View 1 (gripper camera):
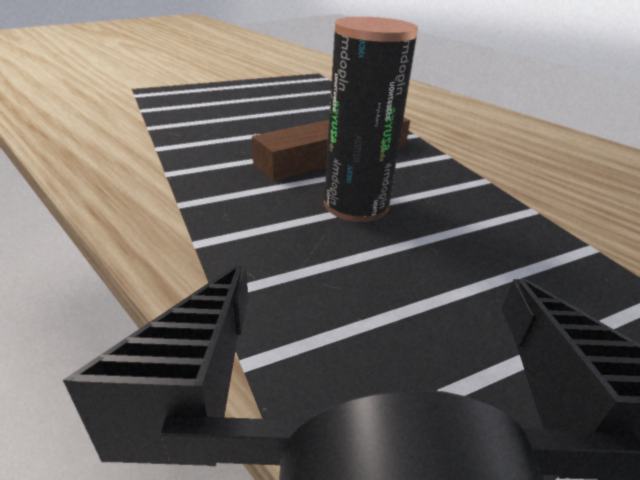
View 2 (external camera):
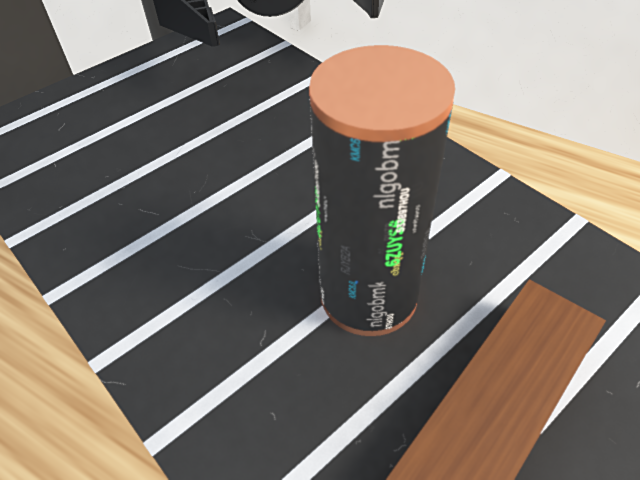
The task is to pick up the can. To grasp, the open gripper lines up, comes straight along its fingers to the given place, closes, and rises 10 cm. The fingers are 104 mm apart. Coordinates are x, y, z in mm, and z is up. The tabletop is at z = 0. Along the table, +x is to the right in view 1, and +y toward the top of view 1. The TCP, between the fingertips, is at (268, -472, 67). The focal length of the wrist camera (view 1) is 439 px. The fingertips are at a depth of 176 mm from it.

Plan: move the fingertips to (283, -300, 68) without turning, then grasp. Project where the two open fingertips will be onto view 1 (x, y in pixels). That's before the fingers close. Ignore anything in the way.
(300, 123) and (445, 130)

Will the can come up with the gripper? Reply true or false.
true
